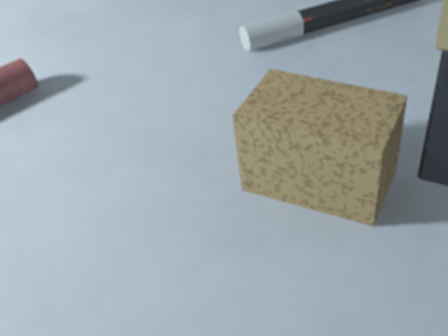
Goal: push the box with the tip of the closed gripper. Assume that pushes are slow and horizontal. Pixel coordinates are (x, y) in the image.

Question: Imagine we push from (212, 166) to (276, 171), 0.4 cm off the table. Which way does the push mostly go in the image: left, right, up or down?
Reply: right

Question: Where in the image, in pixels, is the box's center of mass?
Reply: (320, 145)

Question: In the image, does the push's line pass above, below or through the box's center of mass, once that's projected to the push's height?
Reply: Through it

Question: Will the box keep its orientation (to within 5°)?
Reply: Yes.
